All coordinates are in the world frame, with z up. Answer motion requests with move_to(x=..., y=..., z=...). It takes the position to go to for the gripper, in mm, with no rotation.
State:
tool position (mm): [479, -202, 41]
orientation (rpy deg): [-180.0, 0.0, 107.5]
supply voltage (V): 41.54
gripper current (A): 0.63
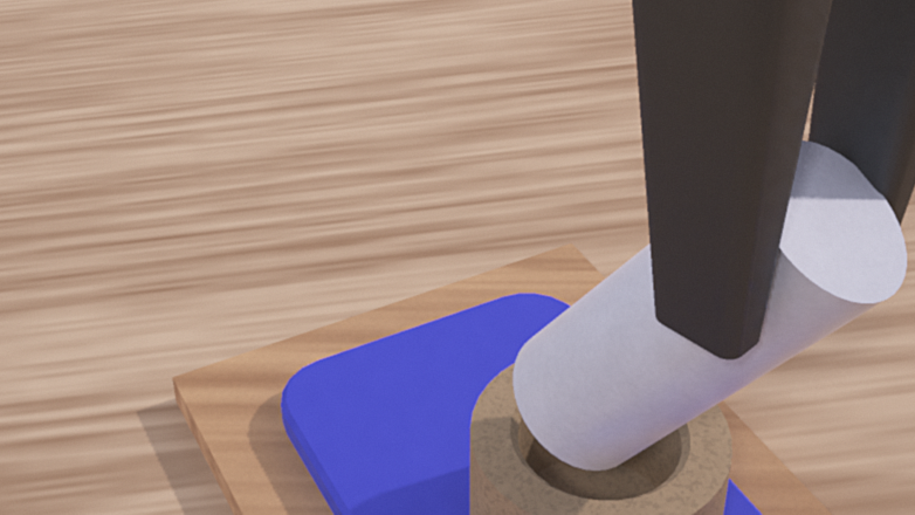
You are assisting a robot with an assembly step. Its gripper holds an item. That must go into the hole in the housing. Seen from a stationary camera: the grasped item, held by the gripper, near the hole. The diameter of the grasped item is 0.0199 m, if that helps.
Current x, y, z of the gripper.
[479, -202, 41]
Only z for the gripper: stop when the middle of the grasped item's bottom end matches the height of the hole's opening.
move_to(x=479, y=-202, z=33)
